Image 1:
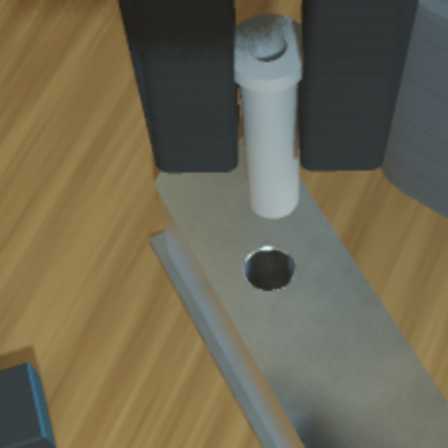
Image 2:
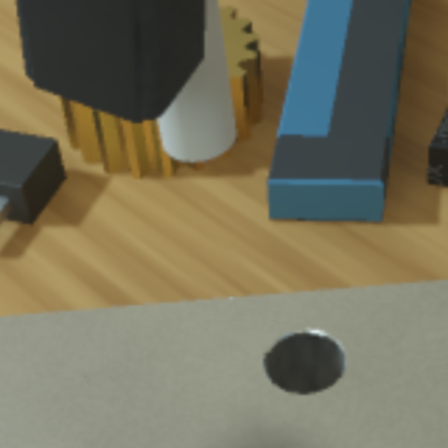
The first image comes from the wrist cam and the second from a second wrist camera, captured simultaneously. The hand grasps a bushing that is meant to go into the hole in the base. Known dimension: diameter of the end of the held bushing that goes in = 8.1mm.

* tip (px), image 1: (273, 197)
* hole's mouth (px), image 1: (269, 268)
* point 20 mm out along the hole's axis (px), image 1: (268, 203)
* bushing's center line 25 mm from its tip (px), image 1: (268, 77)
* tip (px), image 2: (199, 137)
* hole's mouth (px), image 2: (305, 361)
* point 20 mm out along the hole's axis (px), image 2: (299, 251)
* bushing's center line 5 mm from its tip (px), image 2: (192, 98)
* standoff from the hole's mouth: 34.4 mm
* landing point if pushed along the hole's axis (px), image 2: (226, 342)
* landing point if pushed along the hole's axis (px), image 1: (273, 314)
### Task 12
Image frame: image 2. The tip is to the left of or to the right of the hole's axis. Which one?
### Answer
left
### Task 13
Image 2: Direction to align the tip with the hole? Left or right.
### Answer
right
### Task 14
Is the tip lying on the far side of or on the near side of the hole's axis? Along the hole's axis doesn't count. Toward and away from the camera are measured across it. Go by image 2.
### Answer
far side
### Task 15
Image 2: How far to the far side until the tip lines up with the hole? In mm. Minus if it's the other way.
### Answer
-4.5
